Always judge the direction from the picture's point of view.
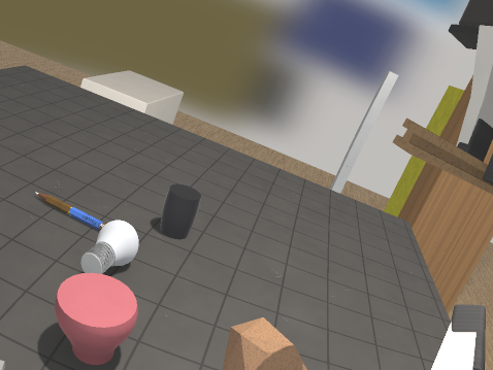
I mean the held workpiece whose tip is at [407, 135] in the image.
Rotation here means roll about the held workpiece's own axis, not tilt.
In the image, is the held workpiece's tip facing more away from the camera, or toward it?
toward

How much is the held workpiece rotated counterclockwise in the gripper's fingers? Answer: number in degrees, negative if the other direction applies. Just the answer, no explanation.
-12

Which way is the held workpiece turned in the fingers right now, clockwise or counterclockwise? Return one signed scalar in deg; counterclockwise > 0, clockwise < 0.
-12
